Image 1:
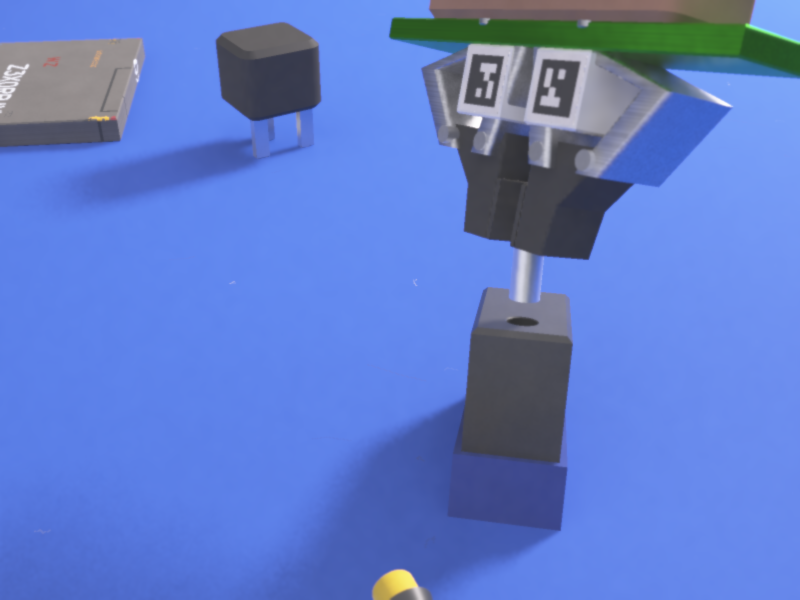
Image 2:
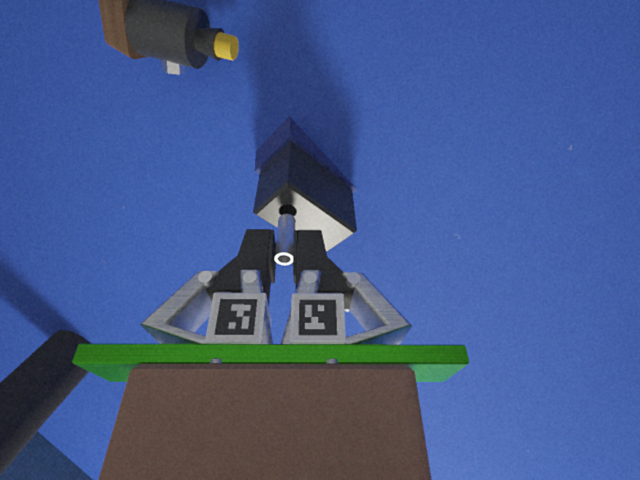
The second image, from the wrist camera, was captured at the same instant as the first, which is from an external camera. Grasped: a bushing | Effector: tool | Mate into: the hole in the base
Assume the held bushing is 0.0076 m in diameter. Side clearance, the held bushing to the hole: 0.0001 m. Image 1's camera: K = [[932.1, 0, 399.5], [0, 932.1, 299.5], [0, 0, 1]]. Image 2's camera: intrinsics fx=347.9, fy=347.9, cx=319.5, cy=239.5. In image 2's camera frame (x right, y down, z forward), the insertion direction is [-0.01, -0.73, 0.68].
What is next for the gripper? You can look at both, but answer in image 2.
It's lined up and straight, so push it straight in.
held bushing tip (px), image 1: (524, 298)
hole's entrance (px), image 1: (522, 321)
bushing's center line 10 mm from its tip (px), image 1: (528, 259)
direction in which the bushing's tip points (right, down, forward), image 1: [-0.06, 0.96, 0.27]
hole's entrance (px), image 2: (287, 211)
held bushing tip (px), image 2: (287, 220)
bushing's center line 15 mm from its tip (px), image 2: (285, 246)
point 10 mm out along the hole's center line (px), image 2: (286, 227)
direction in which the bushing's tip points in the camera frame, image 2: [-0.01, -0.73, 0.68]
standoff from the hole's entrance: 5.9 mm
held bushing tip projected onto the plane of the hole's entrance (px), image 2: (287, 211)
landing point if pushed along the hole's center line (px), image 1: (522, 321)
